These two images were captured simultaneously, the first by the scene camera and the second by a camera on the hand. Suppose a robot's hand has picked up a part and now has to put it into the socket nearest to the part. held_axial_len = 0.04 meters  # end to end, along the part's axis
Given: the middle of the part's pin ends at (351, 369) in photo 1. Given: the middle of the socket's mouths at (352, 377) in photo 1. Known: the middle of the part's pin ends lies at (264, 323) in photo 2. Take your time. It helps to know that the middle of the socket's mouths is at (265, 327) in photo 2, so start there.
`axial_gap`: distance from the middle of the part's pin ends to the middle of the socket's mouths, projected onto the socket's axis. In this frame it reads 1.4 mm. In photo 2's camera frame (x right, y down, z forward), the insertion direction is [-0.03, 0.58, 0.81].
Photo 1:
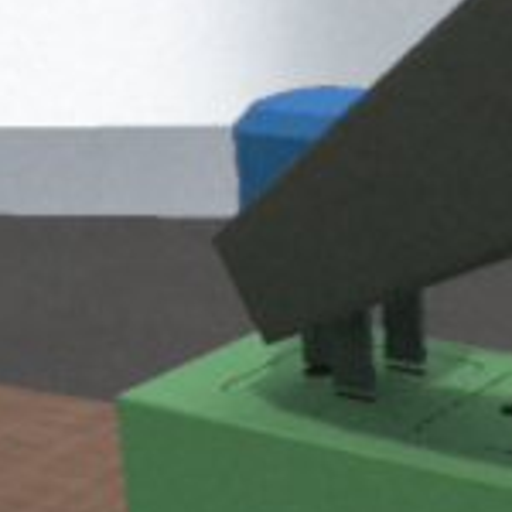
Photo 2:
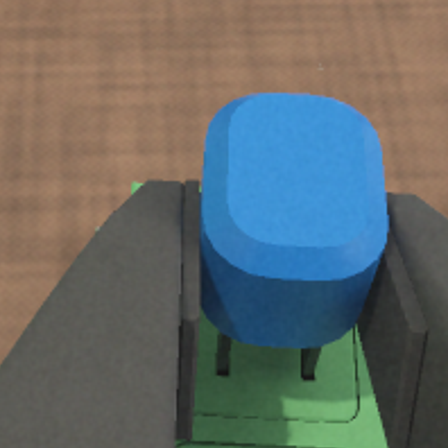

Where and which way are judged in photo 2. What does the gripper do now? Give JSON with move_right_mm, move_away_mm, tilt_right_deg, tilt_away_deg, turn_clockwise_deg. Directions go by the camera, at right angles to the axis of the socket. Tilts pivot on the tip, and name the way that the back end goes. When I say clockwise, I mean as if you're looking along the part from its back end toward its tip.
{"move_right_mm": 0.2, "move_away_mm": 0.1, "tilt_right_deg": 0, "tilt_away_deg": 0, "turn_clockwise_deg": 0}
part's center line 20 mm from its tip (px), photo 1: (343, 236)
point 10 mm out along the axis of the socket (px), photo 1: (348, 312)
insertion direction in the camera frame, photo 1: [0.08, 0.95, 0.31]
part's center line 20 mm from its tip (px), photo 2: (279, 253)
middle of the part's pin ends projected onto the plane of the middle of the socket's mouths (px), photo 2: (263, 328)
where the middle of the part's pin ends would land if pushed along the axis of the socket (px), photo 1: (351, 378)
